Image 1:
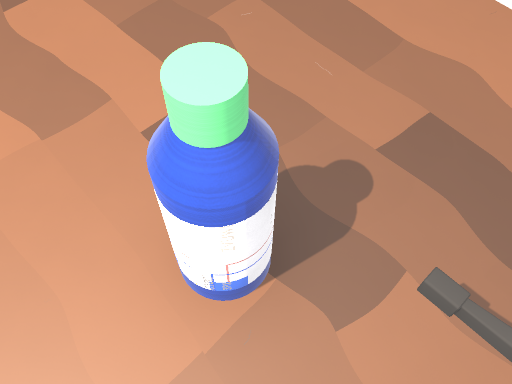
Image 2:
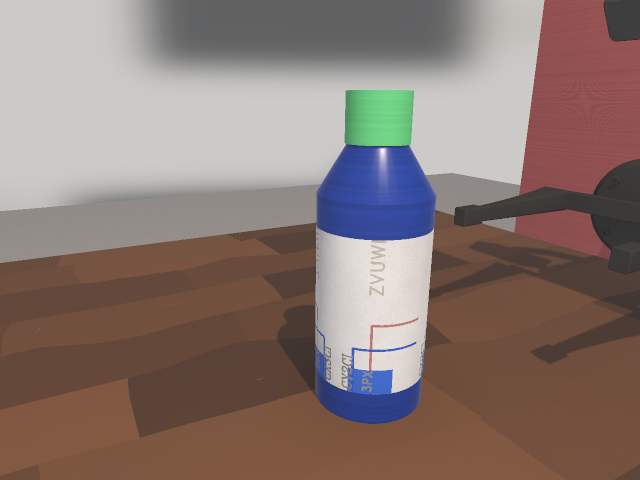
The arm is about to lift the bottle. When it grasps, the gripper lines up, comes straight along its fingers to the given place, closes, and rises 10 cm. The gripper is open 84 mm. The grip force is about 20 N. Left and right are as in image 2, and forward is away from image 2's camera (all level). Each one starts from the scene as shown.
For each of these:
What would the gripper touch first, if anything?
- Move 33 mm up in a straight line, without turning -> Nothing
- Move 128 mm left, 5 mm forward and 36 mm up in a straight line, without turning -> The bottle
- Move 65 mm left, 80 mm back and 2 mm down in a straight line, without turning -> The bottle
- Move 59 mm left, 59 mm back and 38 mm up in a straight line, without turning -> The bottle
